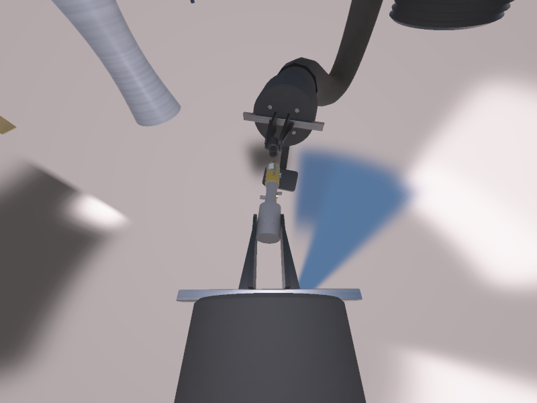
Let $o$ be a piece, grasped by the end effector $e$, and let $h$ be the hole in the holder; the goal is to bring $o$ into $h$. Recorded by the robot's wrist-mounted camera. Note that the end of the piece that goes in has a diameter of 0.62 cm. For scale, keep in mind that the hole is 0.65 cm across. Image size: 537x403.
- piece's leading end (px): [273, 163]
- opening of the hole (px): [273, 154]
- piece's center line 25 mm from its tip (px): [272, 180]
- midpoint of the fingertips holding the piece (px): [268, 216]
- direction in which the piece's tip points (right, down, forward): [0.07, -0.77, 0.63]
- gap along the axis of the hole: 17.3 mm
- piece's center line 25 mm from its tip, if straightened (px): [274, 181]
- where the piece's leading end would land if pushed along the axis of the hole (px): [273, 152]

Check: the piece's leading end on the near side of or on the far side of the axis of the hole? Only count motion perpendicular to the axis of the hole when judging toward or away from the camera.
near side

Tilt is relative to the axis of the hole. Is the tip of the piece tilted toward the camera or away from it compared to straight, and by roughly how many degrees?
Away from the camera, 3°

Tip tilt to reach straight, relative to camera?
3° toward the camera.

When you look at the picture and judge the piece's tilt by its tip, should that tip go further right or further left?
The tip should go further left.

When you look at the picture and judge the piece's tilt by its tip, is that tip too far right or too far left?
The tip is too far right.
